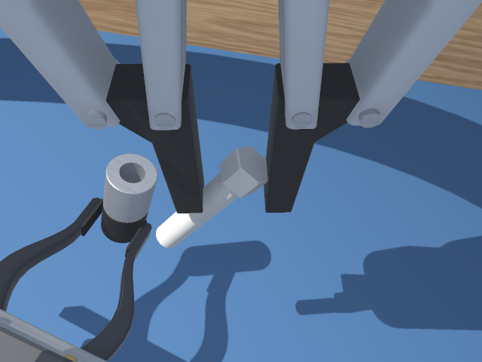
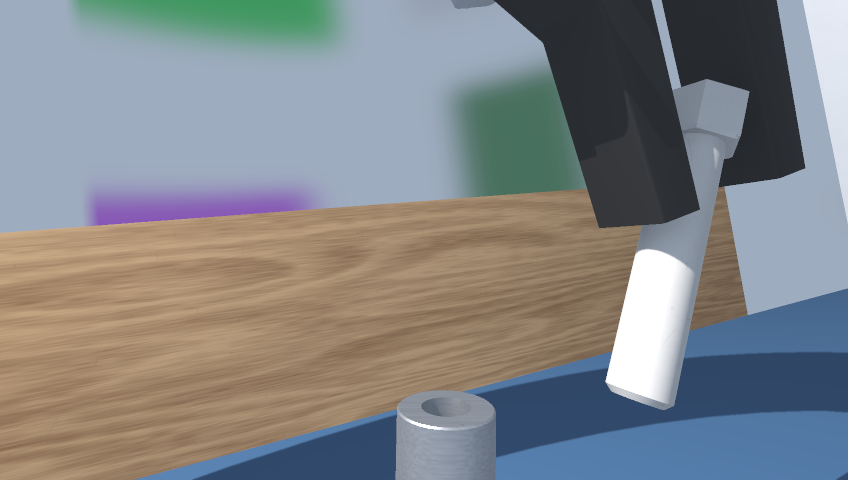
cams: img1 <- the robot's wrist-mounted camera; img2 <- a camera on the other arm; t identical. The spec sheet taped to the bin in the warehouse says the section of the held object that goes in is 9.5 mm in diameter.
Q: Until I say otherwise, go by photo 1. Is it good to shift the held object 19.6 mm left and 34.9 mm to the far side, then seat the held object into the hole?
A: Not yet. Tilt the held object's tail end 19° left and 3° to the near side, pivoting on its tip. Then make that move, and guide it straight in.
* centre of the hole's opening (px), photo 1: (132, 172)
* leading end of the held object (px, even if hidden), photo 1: (166, 237)
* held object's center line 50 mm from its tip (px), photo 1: (248, 168)
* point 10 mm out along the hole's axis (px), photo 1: (135, 158)
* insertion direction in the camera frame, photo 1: [-0.32, 0.57, 0.76]
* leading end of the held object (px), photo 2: (636, 400)
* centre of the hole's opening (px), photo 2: (446, 406)
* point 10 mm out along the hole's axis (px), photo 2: (446, 362)
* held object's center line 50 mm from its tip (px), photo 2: (698, 116)
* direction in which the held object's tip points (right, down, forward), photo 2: [-0.31, 0.94, -0.17]
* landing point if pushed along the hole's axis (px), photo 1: (160, 251)
